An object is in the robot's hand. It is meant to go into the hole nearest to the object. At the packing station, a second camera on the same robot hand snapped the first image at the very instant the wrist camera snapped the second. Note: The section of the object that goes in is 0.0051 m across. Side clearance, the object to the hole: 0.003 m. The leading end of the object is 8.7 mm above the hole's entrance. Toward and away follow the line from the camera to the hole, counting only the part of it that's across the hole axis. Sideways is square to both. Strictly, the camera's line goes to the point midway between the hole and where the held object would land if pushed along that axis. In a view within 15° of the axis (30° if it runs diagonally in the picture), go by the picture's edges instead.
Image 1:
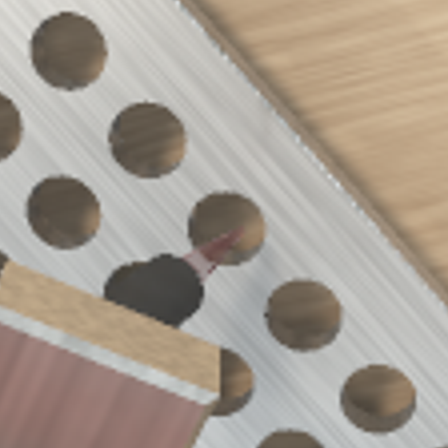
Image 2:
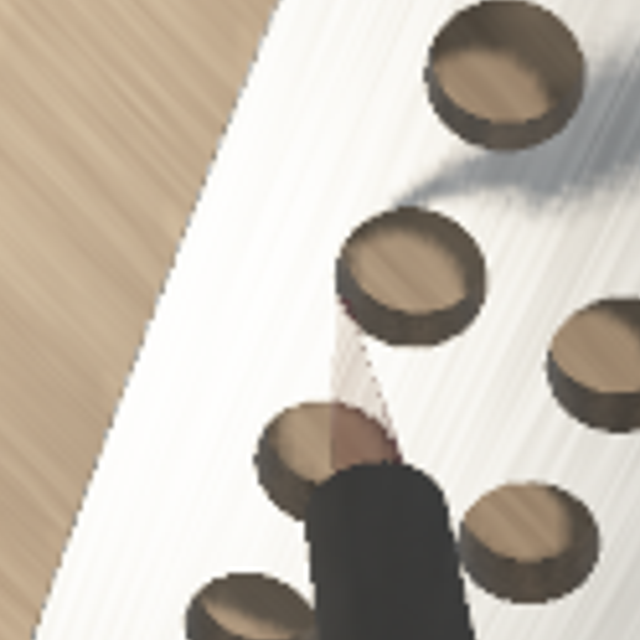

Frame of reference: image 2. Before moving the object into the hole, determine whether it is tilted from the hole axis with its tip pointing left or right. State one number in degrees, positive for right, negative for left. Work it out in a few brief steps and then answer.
Tip at (342, 303)
20 mm back along its center line: (374, 505)
If it were straight, that would be at (307, 444)
The difference has a component of 77.9 px right
At about 17.17 px/mm, that's 77.9 / 17.17 = 4.5 mm
Its tail end leans asin(4.5 / 20) = 13° that way, so its tip points left
Answer: -13
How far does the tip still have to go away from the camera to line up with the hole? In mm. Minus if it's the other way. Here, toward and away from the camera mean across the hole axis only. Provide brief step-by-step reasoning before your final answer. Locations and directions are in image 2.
Image 2: tip at (342, 303), hole at (410, 279)
Image 1: tip at (242, 229), hole at (226, 229)
Let g be the gap along the axis, d the offset away from image 2's camera, and s the offset to the right in image 2
s ≈ -4.3 mm
In image 2 it looks 2.4 mm out along the axis: 0.4 g + 0.92 d + 0.04 s = 2.4
In image 1 it looks 1.9 mm across the axis (right is positive): -0.98 d - 0.2 s = 1.9
Solving: g = 8.9 mm, d = -1.1 mm
Answer: 1.1
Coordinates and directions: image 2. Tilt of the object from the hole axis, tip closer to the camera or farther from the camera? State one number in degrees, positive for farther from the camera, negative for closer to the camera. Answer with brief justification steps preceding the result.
Tip at (342, 303)
20 mm back along its center line: (374, 505)
If it were straight, that would be at (307, 444)
The difference has a component of 53.2 px farther from the camera
At about 14.87 px/mm, that's 53.2 / 14.87 = 3.6 mm
Its tail end leans asin(3.6 / 20) = 10° that way, so its tip points closer to the camera
Answer: -10
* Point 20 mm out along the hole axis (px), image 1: (203, 274)
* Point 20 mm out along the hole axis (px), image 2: (388, 406)
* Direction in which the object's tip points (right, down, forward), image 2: [-0.18, -0.60, 0.78]
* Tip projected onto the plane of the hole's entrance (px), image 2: (355, 253)
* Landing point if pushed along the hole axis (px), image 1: (250, 211)
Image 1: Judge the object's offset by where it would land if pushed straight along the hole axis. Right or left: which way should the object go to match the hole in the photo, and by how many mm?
Left, 2.0 mm
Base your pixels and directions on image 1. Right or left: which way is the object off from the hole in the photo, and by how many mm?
Right, 2.0 mm
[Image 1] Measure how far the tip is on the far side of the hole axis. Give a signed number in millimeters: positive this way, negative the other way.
-3.9
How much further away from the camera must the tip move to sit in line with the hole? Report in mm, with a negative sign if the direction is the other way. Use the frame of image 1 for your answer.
3.9
